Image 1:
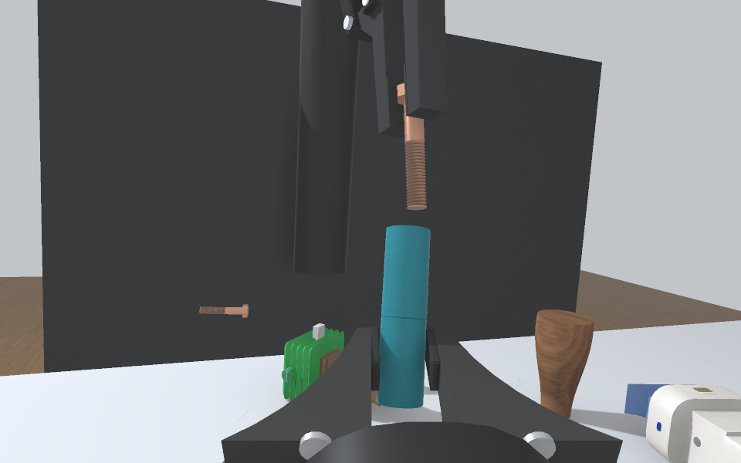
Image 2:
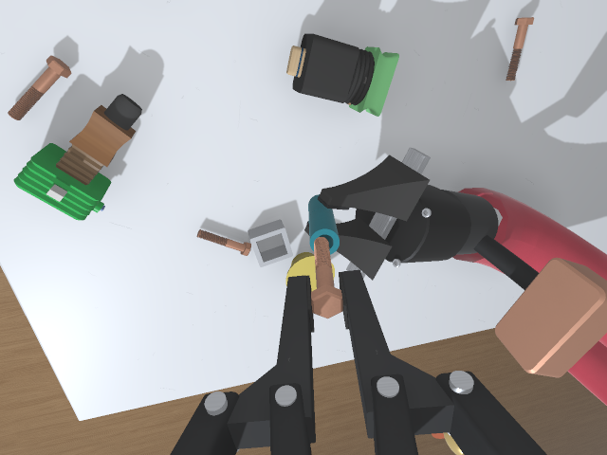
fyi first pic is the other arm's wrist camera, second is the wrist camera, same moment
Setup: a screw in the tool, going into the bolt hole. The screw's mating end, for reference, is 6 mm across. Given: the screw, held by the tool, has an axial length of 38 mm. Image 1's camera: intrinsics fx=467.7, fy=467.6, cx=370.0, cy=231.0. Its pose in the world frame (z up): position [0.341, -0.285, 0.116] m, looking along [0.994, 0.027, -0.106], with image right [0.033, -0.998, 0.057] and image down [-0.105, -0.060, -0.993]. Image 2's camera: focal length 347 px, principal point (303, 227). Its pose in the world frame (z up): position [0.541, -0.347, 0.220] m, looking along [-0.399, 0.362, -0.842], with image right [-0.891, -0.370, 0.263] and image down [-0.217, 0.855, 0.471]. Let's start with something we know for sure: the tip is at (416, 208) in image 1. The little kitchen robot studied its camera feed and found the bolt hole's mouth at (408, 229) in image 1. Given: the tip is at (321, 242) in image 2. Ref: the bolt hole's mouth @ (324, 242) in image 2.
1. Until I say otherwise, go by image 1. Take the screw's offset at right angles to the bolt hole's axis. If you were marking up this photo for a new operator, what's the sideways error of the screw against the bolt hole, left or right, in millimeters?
Right, 2 mm

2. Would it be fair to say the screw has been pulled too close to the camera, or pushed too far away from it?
pushed

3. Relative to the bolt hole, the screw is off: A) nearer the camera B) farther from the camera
B

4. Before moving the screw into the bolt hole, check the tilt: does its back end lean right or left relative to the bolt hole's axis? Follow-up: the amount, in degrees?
left, 4.4°

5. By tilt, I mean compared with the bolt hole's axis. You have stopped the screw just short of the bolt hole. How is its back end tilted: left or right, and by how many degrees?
Left, 4.4°
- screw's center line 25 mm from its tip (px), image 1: (414, 126)
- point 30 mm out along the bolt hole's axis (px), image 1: (413, 130)
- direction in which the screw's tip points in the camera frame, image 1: [0.02, 0.99, -0.14]
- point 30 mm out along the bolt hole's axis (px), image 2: (329, 280)
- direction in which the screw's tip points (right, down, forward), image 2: [-0.01, -0.47, 0.88]
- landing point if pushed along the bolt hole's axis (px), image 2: (320, 235)
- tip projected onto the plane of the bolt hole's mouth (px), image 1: (415, 232)
